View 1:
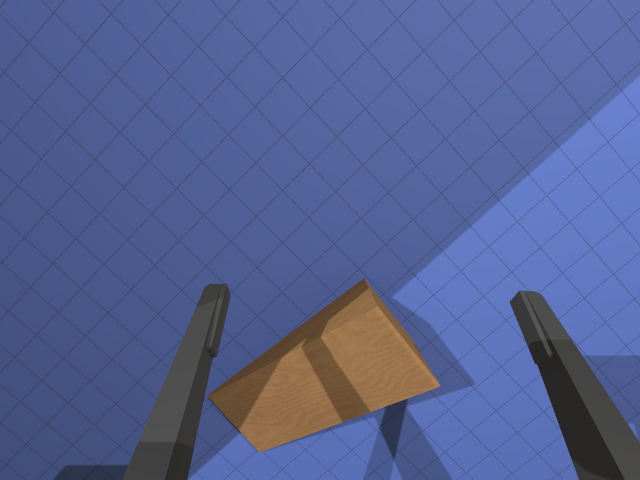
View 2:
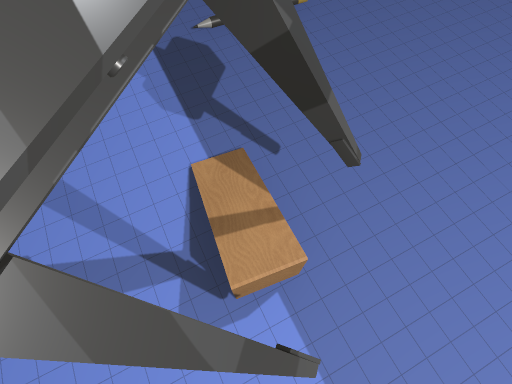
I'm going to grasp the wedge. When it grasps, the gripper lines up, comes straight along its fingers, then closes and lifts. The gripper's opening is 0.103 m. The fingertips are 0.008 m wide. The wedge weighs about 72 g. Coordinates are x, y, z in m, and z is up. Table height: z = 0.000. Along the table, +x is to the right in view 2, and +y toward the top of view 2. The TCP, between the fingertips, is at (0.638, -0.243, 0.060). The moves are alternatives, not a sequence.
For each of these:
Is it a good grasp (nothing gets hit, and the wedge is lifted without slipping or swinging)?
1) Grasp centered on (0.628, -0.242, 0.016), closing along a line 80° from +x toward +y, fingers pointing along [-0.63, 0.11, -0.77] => No
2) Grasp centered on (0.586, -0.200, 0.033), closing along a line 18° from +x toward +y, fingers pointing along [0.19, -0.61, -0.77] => No
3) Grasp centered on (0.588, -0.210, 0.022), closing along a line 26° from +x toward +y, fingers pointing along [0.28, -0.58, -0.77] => Yes
